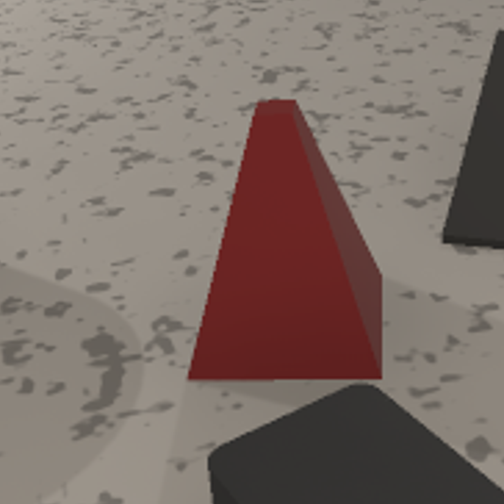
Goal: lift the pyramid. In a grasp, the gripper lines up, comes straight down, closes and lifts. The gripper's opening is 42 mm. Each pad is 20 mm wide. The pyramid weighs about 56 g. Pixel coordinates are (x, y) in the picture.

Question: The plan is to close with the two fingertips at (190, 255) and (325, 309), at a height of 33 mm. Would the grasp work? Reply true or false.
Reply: false
